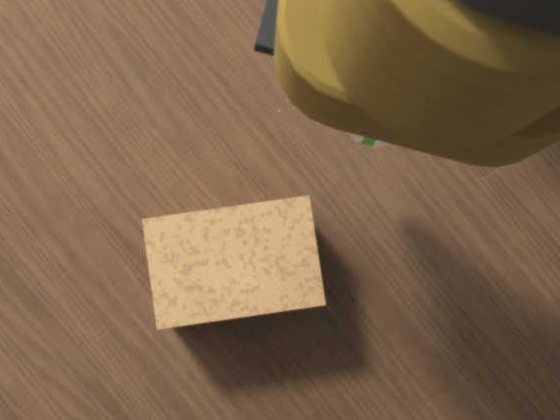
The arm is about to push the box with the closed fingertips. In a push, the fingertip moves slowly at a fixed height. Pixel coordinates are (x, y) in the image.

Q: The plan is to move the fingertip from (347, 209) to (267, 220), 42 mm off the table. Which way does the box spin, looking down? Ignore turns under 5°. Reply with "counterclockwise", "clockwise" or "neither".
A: counterclockwise
